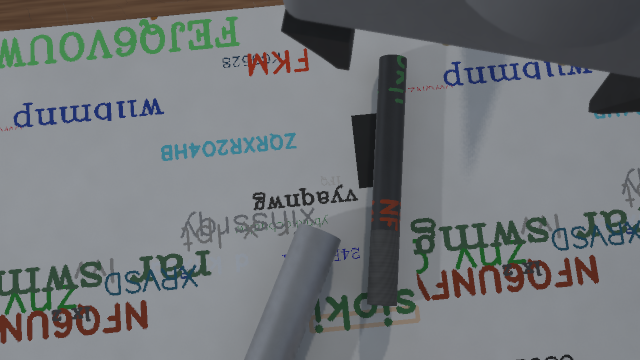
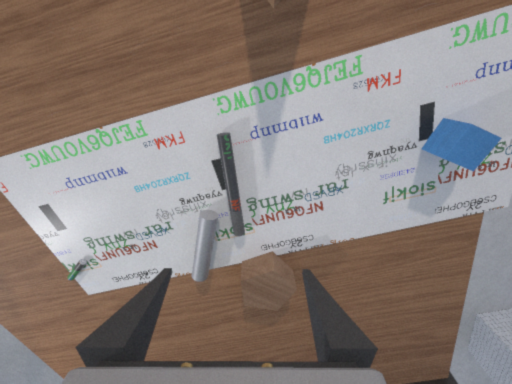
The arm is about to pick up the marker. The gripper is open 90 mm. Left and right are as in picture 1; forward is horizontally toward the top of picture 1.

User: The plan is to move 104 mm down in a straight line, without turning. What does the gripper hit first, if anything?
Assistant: Nothing
